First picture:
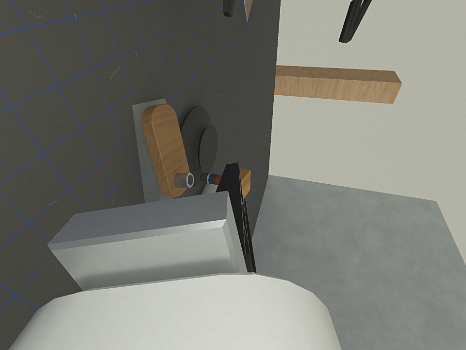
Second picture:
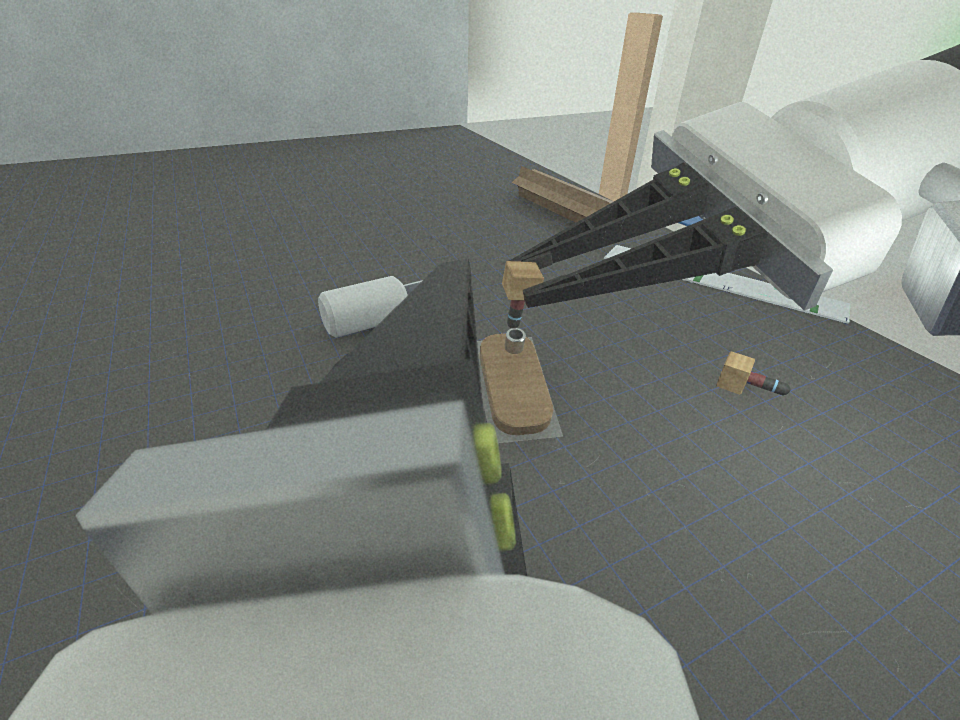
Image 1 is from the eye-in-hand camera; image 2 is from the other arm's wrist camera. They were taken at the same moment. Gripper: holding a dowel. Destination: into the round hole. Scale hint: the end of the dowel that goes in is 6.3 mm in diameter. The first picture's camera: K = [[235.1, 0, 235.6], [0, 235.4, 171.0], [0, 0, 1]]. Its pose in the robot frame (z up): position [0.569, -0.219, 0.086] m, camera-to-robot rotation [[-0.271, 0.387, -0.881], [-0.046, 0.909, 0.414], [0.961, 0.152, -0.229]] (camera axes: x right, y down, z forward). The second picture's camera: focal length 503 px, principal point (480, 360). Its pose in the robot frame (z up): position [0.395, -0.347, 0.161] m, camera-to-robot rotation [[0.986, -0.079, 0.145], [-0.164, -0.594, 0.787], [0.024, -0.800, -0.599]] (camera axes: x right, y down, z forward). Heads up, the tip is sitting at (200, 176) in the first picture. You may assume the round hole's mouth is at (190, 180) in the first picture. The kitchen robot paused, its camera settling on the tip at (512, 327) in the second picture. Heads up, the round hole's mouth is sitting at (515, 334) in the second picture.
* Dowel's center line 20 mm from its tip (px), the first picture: (229, 182)
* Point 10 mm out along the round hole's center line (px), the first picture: (204, 179)
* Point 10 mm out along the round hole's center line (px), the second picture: (518, 319)
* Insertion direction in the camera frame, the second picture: [-0.06, 0.67, 0.74]
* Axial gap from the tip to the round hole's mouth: 6.0 mm
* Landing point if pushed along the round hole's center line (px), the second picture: (510, 336)
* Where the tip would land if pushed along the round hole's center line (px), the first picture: (192, 176)
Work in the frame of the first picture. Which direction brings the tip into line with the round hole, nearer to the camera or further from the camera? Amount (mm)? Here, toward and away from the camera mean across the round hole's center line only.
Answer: 2.0 mm nearer
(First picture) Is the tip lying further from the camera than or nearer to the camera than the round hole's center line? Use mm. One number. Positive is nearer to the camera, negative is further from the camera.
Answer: -2.0
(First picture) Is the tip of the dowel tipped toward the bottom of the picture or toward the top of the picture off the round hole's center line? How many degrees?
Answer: 11° up
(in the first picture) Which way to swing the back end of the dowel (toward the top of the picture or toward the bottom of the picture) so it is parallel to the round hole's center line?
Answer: Up
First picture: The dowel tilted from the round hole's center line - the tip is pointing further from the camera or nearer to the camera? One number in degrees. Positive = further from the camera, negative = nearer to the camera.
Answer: 2
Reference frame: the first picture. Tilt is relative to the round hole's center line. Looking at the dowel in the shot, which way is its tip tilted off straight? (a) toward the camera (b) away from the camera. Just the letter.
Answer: b
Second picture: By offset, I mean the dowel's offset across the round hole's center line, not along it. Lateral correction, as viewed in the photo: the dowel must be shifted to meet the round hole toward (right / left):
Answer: Right
